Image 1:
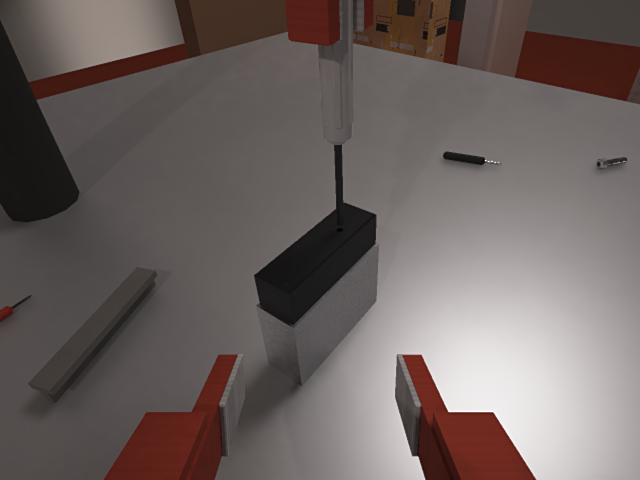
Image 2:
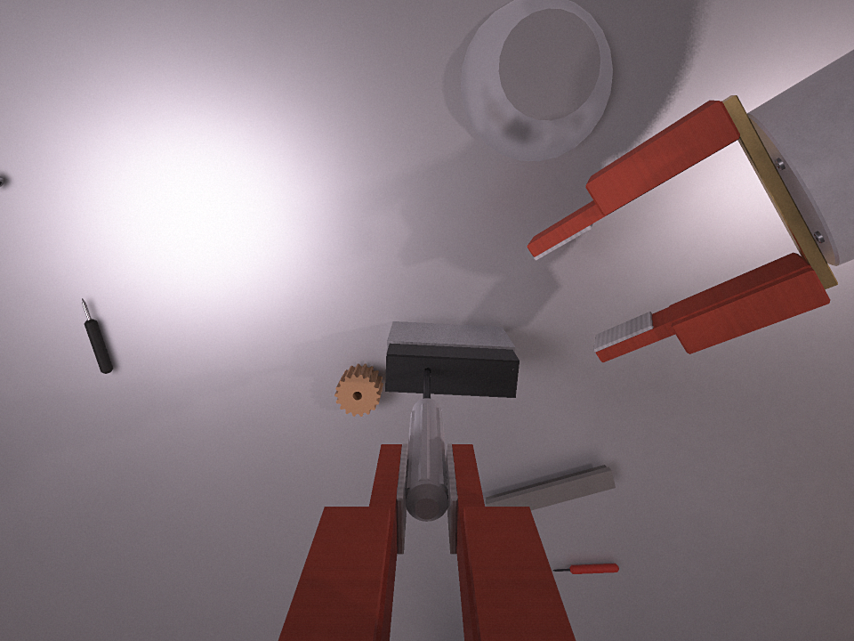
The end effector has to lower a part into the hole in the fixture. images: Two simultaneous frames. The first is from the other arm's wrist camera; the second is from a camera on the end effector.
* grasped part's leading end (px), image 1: (340, 224)
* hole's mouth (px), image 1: (339, 229)
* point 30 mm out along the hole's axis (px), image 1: (338, 182)
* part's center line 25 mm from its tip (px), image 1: (339, 184)
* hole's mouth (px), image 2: (427, 370)
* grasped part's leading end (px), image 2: (426, 372)
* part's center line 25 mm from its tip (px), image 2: (426, 389)
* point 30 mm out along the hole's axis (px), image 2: (428, 390)
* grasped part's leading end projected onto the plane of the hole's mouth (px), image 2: (426, 370)
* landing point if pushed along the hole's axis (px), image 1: (340, 229)
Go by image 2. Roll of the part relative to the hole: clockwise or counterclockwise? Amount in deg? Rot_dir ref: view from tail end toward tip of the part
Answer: Can't tell exactly from this view: probably between 27° clockwise and 11° counterclockwise. A closer look or another angle would help.
